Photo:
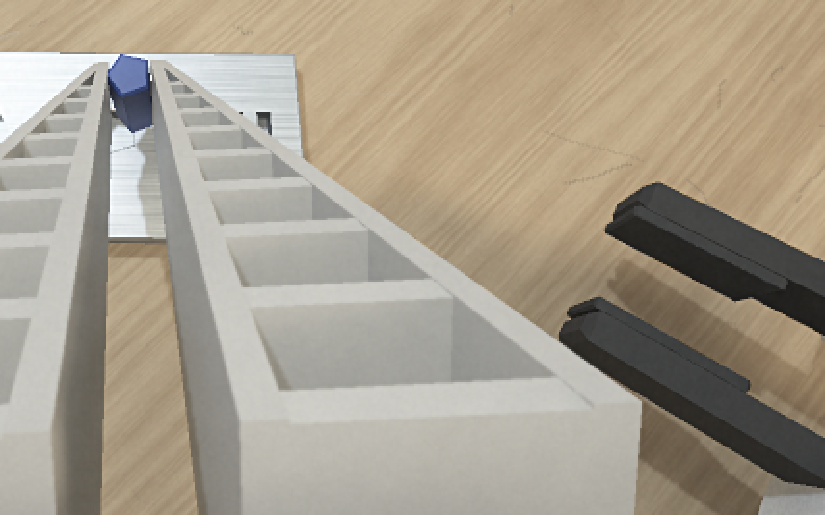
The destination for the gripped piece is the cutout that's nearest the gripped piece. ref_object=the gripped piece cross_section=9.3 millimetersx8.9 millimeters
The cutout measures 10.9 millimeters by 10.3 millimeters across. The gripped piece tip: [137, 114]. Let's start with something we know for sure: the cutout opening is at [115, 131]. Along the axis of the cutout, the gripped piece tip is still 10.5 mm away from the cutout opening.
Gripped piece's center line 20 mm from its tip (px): [132, 89]
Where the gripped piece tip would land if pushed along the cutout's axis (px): [137, 125]
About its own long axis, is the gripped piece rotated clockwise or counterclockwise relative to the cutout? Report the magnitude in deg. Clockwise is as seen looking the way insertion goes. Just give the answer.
3° counterclockwise
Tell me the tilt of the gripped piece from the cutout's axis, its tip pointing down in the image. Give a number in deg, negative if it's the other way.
0
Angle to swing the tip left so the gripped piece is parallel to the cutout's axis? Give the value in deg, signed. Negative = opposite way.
3
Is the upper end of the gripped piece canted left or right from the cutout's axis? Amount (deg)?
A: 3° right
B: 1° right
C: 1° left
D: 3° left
D
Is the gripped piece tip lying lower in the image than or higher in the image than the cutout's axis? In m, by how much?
0.001 m higher
